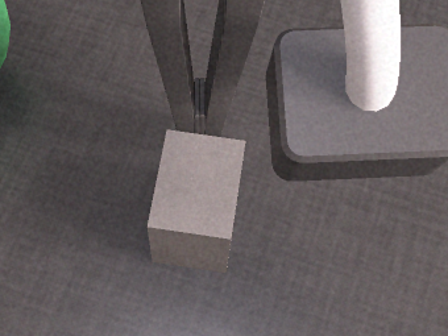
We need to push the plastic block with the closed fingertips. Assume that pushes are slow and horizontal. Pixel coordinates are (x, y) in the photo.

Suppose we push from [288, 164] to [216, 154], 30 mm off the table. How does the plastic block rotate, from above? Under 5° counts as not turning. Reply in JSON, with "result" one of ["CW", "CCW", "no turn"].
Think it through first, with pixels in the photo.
In the photo, it goes mostly left.
The center of mass is at [197, 203]. Projected to the push's height, it's at [197, 191].
The push's line passes above the center of mass.
Pushing left, above the center of mass, turns it counterclockwise.
Answer: {"result": "CCW"}
